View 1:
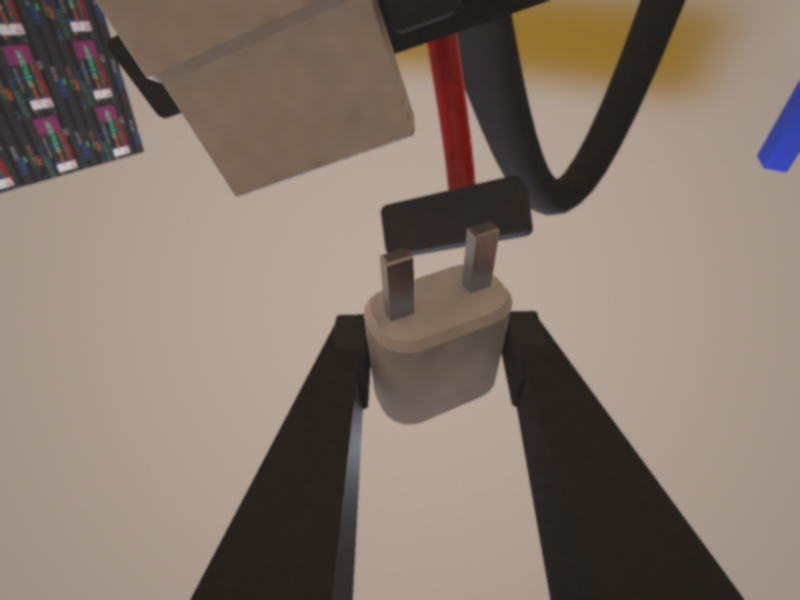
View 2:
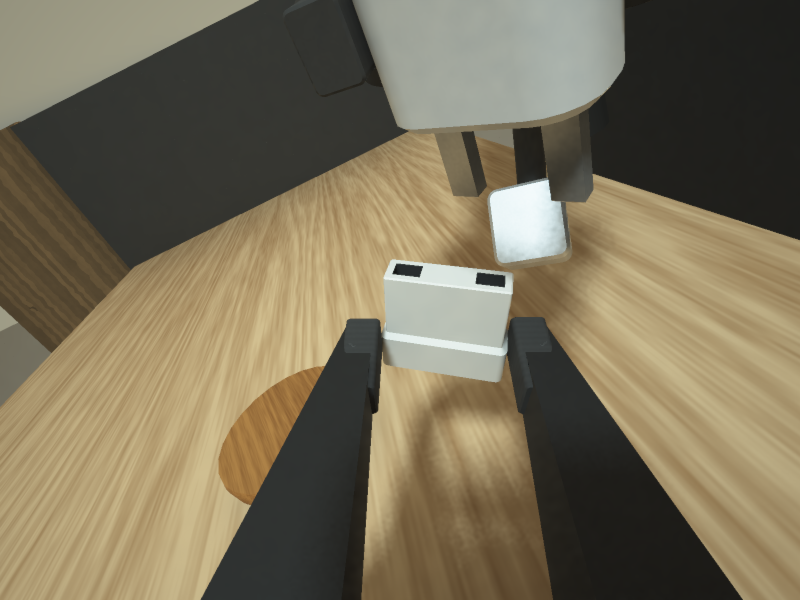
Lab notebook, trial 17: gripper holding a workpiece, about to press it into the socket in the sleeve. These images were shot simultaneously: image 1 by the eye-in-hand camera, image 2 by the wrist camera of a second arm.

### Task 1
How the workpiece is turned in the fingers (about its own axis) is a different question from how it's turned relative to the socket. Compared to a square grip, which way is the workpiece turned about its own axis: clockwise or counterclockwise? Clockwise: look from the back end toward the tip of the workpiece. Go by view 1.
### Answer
Clockwise

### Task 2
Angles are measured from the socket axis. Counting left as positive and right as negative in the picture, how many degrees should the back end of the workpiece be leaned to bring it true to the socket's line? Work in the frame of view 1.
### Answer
-16°

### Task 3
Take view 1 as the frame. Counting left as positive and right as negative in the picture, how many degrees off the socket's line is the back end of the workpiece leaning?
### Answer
16°

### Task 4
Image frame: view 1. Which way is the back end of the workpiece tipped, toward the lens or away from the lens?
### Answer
Away from the lens

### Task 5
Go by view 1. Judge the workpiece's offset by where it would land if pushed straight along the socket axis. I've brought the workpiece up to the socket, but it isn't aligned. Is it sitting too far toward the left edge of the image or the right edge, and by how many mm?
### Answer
The right edge, 15.1 mm

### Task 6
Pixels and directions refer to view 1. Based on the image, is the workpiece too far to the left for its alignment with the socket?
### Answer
No

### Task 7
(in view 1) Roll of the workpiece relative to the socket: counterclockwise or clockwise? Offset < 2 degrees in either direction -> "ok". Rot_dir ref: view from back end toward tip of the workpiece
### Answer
Clockwise

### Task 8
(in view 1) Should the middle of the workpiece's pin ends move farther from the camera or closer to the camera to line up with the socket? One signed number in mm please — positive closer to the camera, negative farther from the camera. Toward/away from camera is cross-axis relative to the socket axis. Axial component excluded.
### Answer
+5.5

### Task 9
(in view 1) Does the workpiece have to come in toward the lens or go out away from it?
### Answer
in

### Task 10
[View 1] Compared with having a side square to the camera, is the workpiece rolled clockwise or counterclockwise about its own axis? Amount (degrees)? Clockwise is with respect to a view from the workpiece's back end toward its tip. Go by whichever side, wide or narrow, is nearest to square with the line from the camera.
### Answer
30 degrees clockwise
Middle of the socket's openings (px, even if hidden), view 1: (325, 158)
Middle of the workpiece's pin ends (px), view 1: (441, 241)
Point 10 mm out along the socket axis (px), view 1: (348, 207)
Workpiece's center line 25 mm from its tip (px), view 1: (437, 316)
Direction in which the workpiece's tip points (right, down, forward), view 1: [-0.03, -0.70, -0.71]
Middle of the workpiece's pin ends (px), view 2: (517, 195)
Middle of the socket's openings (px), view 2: (448, 274)
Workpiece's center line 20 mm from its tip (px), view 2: (497, 95)
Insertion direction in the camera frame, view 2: [0.02, 0.77, 0.64]
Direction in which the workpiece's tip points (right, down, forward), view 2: [0.34, 0.70, 0.63]
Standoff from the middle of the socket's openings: 28.1 mm
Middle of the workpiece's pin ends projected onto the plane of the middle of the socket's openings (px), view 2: (499, 301)
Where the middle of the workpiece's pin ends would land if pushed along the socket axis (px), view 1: (398, 117)

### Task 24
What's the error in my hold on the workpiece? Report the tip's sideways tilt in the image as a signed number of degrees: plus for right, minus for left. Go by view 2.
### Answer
18°

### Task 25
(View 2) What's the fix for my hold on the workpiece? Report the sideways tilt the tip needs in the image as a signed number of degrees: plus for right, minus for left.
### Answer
-18°
